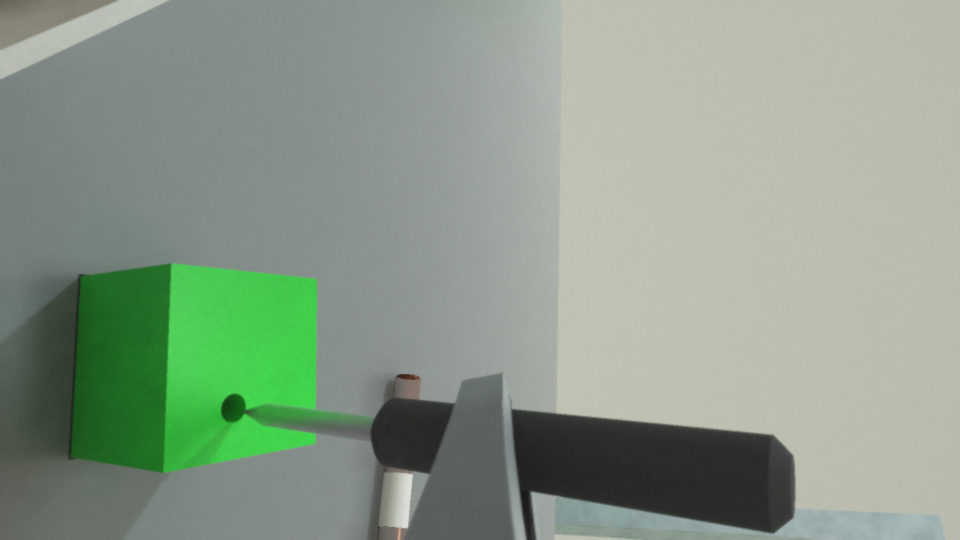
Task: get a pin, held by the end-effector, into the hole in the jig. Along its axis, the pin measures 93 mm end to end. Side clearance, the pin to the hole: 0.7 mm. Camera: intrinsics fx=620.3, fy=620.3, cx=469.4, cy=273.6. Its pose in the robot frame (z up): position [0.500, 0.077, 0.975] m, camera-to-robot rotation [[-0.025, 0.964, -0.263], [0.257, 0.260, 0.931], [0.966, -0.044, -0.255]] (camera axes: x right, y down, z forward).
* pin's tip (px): [244, 411]
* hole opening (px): [233, 408]
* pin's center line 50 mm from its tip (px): [466, 441]
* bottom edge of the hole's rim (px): [231, 423]
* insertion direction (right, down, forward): [-0.84, 0.07, 0.53]
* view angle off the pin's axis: 40°
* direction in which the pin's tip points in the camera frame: [-0.85, 0.03, 0.52]
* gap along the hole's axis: 1.1 mm
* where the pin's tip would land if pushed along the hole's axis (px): [240, 411]
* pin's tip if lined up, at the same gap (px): [237, 408]
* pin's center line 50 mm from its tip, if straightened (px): [462, 426]
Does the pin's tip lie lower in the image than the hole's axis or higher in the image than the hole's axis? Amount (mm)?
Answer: lower, 0.5 mm
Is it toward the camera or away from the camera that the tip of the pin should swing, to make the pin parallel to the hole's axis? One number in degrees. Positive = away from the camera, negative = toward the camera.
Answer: +2
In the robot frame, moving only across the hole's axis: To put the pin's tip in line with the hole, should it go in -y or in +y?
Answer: -y
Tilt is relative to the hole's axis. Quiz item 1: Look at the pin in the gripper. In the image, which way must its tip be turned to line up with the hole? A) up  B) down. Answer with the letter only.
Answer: B
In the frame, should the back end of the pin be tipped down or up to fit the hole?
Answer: up
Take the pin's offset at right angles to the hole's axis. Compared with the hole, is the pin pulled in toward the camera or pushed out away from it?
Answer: Pushed out
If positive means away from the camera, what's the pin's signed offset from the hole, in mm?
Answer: +1.7 mm
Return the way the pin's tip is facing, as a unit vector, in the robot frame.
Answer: [-0.09, 0.27, -0.96]
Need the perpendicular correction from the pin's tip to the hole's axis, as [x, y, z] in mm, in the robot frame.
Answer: [-0.5, -1.6, -0.5]
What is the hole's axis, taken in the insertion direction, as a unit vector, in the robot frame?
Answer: [-0.05, 0.30, -0.95]
